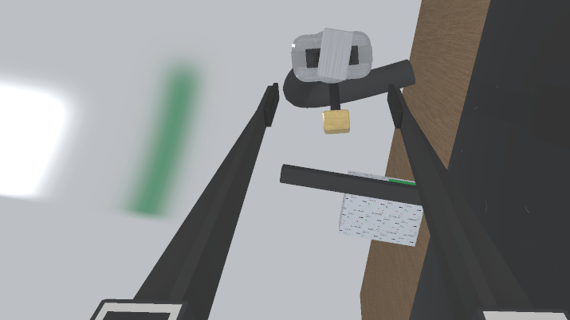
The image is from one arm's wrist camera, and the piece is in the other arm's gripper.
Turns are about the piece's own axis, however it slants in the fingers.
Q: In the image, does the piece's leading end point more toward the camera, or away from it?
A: Toward

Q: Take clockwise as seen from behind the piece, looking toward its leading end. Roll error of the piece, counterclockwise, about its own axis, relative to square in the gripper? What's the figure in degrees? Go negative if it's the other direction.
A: 13

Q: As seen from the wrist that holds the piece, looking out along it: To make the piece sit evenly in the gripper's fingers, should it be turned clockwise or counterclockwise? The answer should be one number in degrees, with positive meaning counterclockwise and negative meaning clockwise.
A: -13

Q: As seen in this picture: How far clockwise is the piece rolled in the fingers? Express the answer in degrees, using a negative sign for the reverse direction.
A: 13
